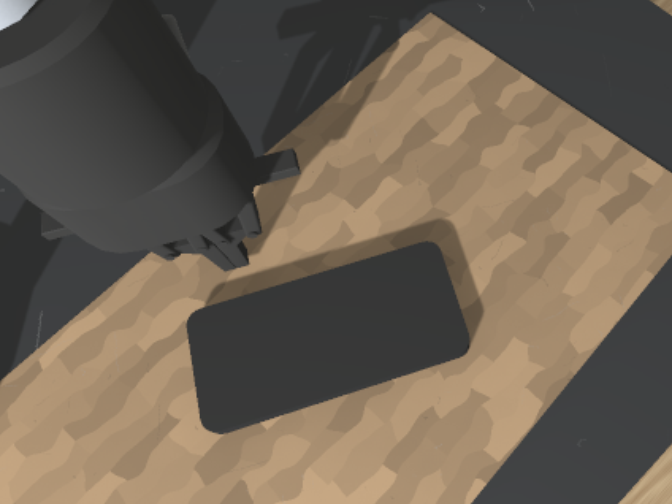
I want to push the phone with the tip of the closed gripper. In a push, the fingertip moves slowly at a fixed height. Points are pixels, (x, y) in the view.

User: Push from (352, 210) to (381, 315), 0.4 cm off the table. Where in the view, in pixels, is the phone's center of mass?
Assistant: (329, 333)

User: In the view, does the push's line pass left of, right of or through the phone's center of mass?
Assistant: Right of it

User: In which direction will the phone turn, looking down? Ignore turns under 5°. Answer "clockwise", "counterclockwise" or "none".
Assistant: clockwise
